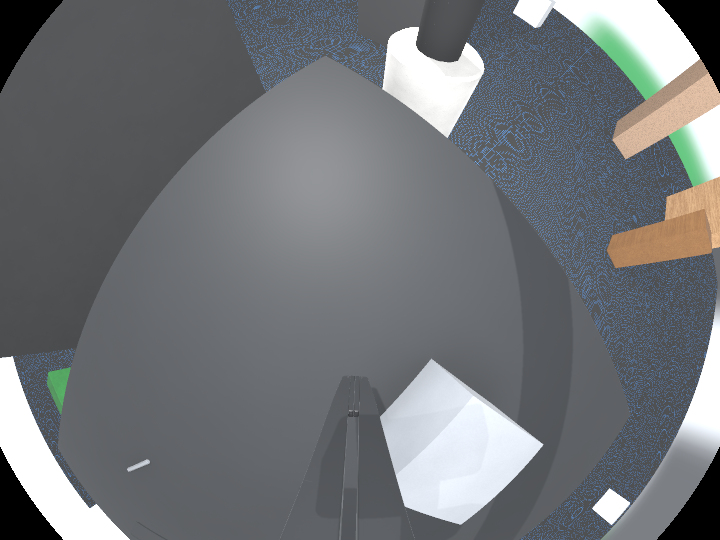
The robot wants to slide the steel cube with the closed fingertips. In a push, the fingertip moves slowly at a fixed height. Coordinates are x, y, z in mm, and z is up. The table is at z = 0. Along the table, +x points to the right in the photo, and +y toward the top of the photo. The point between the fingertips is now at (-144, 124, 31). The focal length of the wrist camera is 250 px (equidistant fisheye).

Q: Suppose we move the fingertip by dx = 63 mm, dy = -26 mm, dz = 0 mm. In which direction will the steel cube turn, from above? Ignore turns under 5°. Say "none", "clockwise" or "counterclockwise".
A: clockwise

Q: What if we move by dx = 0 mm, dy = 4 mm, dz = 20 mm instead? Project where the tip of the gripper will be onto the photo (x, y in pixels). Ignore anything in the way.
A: (354, 386)

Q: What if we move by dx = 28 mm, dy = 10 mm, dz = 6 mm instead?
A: (412, 361)
